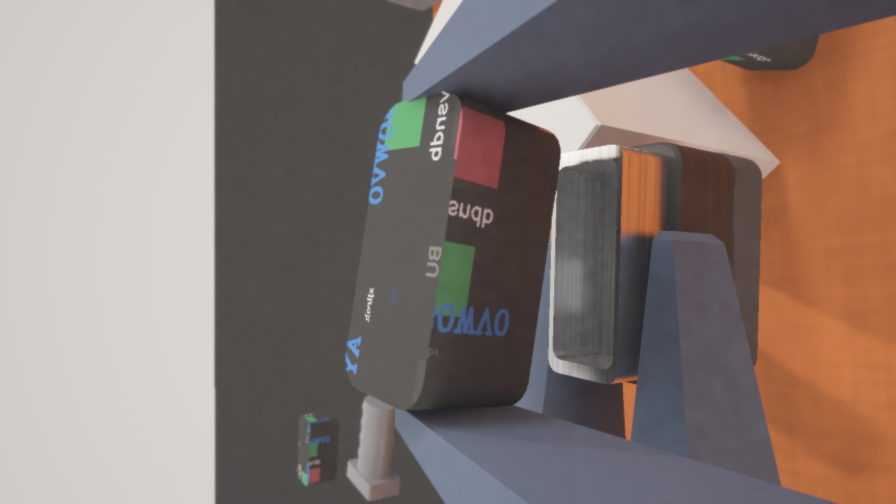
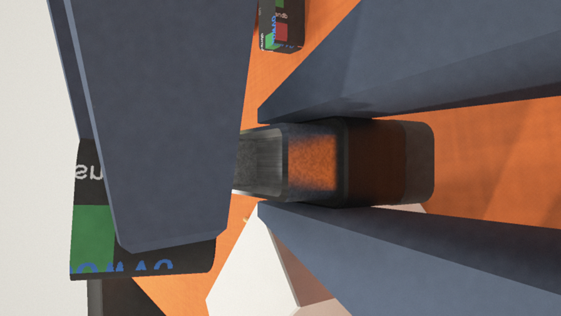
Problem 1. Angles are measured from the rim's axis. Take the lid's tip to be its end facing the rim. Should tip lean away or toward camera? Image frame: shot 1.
toward

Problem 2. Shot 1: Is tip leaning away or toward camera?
away

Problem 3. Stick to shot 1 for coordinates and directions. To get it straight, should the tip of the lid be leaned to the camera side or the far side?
Lean it 3.6° to the camera side.

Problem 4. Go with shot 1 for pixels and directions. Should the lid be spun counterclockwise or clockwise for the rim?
Counterclockwise

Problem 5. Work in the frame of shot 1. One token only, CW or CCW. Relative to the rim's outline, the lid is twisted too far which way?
CW

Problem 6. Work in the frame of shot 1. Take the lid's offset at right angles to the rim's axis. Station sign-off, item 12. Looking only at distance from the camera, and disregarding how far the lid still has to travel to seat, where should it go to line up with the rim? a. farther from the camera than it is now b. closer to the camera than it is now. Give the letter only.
b

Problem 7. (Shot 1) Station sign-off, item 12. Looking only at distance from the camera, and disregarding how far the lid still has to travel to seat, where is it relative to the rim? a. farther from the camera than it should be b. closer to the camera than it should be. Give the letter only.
a

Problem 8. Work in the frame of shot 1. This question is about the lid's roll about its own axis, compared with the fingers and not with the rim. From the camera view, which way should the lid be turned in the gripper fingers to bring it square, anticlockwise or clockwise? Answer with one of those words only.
anticlockwise

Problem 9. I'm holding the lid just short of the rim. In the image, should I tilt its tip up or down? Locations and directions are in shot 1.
Up

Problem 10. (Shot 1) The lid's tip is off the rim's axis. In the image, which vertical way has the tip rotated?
Down

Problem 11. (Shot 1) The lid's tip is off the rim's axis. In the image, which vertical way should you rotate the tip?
Up
